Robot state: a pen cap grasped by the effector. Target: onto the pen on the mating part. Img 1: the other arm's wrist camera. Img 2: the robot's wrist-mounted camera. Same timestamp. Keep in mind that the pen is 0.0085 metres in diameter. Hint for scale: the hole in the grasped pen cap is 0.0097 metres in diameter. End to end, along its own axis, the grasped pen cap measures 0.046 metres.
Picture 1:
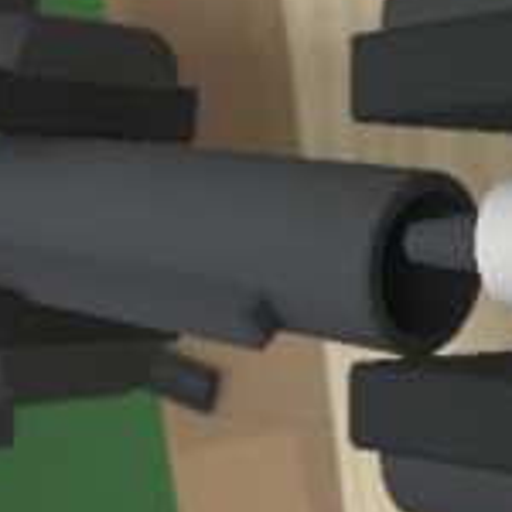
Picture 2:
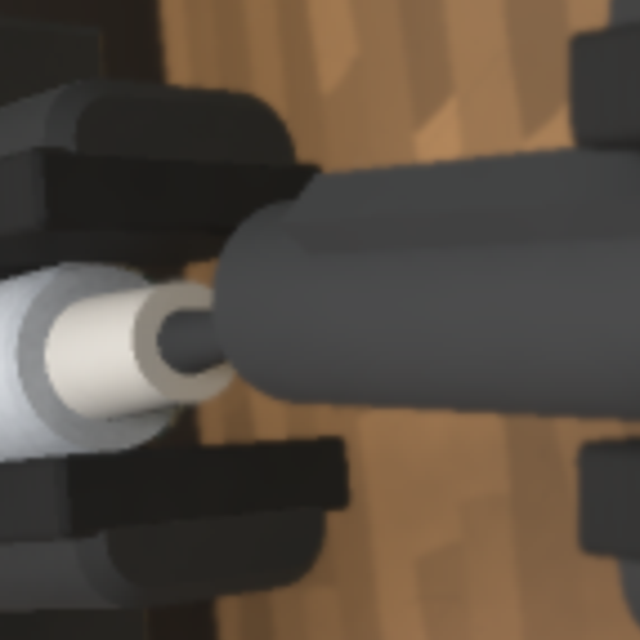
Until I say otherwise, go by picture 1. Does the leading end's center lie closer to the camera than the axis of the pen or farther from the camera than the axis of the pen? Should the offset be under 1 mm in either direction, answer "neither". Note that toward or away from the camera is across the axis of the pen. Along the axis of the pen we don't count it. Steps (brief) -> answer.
Picture 1: leading end at (429, 264), pen at (417, 242)
Picture 2: leading end at (298, 302), pen at (249, 329)
Let g be the gap along the axis, d the offset away from picture 1's camera, and s the offset downward in picture 1
s ≈ 1.4 mm
In picture 1 it looks -0.8 mm out along the axis: 0.77 g - 0.64 d + 0.01 s = -0.8
In picture 2 it looks 3.2 mm out along the axis: 0.52 g + 0.85 d + 0.11 s = 3.2
Solving: g = 1.3 mm, d = 2.8 mm
Final answer: farther
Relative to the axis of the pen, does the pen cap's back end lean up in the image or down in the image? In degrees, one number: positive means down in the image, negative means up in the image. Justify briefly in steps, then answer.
Leading end at (429, 264)
30 mm back along its center line: (135, 220)
If it were straight, that would be at (131, 260)
The difference has a component of 39.6 px up in the image
At about 12.79 px/mm, that's 39.6 / 12.79 = 3.1 mm
Its back end leans asin(3.1 / 30) = 6° that way, so its leading end points down in the image
Final answer: -6
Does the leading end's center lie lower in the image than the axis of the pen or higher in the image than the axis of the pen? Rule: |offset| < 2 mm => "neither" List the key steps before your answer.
Leading end at (429, 264), pen at (417, 242)
Gap along the axis ≈ 1.3 mm
Pushed straight on, it lands at (445, 265)
Its miss has a component of 22.8 px down in the image
Scale that way ≈ 15.84 px/mm
Offset = 22.8 / 15.84 = 1.4 mm
Final answer: neither
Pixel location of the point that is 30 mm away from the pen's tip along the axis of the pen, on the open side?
(113, 241)
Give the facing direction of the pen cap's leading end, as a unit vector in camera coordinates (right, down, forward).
[0.73, 0.12, -0.68]
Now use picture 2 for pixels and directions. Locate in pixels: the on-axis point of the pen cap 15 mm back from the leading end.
(451, 299)
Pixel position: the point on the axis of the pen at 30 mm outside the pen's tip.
(575, 265)
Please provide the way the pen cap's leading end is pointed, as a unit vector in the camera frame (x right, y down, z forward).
[-0.66, -0.02, 0.76]
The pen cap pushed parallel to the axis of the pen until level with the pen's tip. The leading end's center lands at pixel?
(287, 304)
